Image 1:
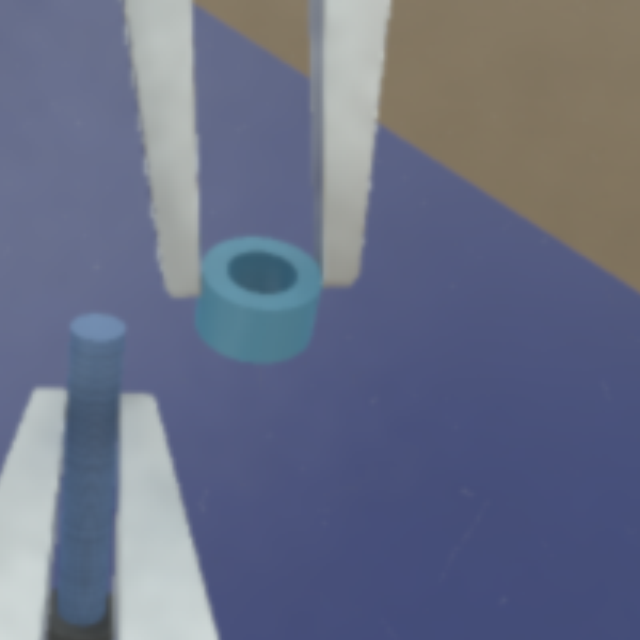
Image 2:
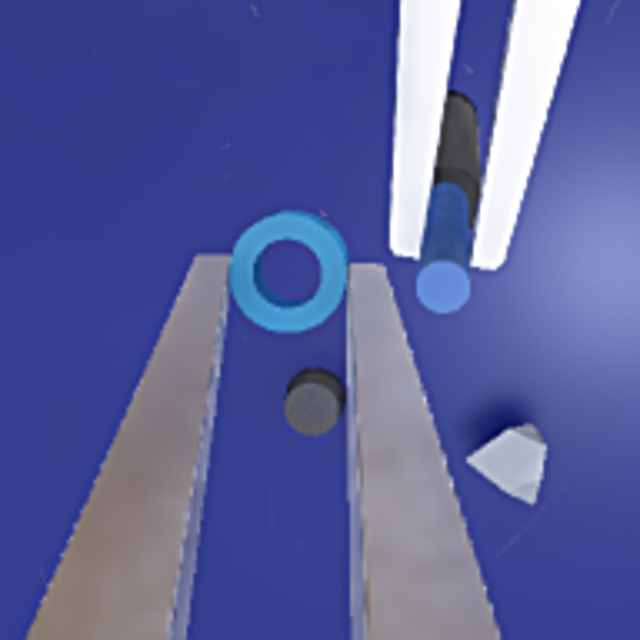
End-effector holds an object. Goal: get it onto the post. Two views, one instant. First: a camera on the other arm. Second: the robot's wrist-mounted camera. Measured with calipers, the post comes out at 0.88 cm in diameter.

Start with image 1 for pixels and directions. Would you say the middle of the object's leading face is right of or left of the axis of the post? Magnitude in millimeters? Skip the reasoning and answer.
24.2 mm right

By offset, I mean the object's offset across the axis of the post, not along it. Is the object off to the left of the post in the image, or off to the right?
It's off to the right.

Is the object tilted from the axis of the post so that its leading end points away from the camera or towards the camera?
Away

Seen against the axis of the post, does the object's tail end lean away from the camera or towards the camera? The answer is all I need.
Towards
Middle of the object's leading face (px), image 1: [252, 326]
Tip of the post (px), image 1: [98, 327]
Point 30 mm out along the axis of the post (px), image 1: [108, 147]
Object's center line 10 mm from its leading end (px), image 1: [261, 275]
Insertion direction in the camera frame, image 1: [-0.04, 0.87, 0.49]
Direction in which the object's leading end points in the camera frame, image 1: [-0.04, 0.76, 0.65]
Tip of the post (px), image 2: [443, 287]
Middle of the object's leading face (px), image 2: [294, 267]
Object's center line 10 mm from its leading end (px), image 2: [287, 273]
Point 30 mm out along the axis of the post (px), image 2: [441, 350]
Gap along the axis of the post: 1.8 mm
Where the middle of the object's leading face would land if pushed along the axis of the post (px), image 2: [295, 264]
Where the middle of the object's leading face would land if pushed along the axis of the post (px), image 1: [251, 336]
